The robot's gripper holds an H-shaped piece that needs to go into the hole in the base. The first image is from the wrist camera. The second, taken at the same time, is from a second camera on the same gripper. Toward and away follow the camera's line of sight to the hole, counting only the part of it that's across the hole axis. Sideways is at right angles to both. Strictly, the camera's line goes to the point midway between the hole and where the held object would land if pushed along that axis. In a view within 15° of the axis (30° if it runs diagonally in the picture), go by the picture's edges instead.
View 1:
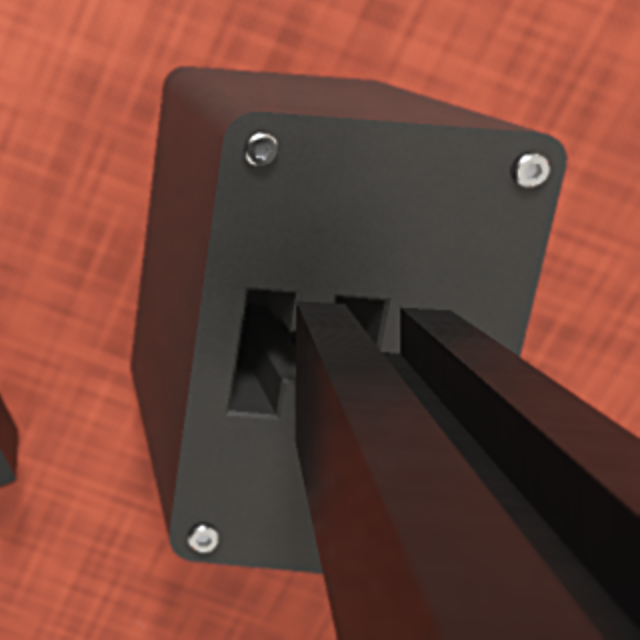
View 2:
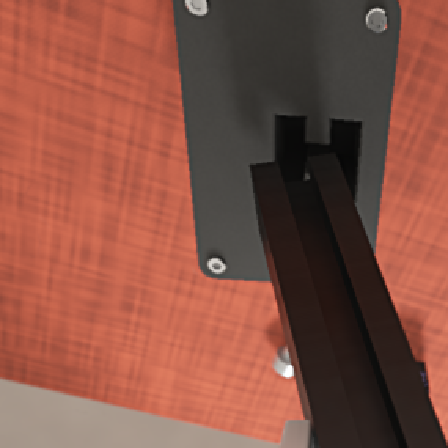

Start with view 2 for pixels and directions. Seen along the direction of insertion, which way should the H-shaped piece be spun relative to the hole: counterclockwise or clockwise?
It should be spun clockwise.

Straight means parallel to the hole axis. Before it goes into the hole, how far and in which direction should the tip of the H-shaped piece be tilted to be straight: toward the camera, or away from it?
11° away from the camera

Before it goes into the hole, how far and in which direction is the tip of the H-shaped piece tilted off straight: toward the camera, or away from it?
11° toward the camera

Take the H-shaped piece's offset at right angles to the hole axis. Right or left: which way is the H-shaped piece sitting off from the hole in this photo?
left

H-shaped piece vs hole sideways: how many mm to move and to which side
5 mm, right

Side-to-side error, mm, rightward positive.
-5 mm

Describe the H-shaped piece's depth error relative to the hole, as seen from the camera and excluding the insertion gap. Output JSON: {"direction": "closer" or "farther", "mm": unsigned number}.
{"direction": "farther", "mm": 4}

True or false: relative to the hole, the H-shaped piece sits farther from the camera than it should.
True

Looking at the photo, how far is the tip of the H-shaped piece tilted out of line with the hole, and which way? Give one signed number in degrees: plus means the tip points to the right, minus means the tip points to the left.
-16°

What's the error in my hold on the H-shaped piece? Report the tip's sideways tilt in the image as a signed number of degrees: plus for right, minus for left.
-16°
